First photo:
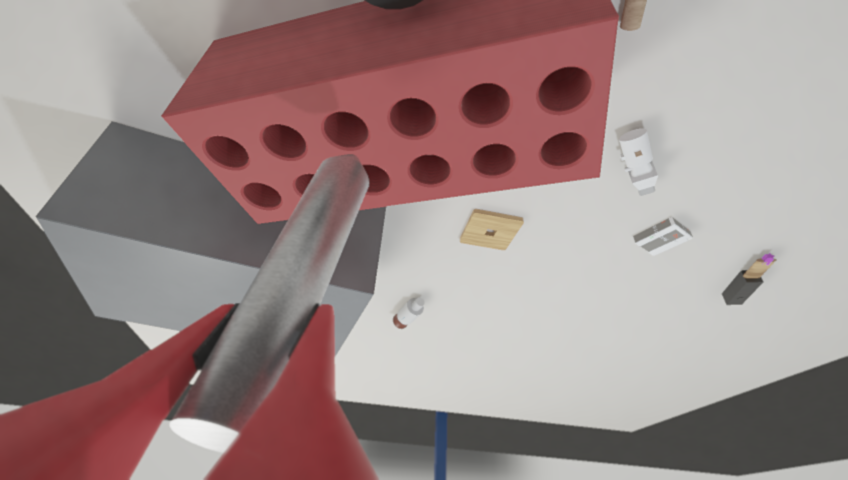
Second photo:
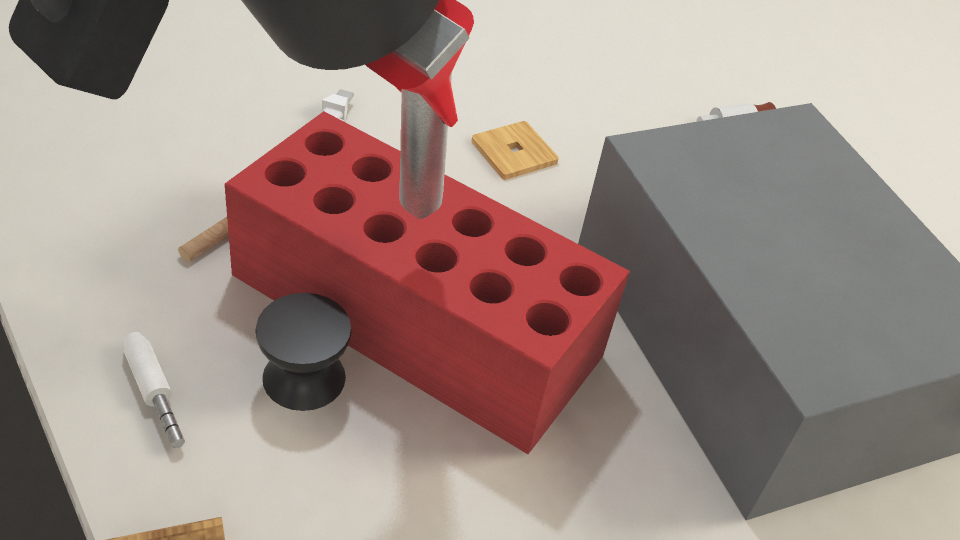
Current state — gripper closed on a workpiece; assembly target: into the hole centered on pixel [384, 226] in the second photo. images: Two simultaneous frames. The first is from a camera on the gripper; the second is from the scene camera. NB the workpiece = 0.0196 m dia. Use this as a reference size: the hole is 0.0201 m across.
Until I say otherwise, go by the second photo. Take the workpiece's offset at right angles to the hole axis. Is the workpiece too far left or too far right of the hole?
right
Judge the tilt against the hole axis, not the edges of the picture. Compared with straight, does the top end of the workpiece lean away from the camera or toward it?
toward
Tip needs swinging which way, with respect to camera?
Toward the camera.
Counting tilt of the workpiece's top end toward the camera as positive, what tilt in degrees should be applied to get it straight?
-10°
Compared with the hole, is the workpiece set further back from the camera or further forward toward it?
Further forward
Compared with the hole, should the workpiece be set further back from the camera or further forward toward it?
Further back
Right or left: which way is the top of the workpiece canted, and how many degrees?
Left, 2 degrees
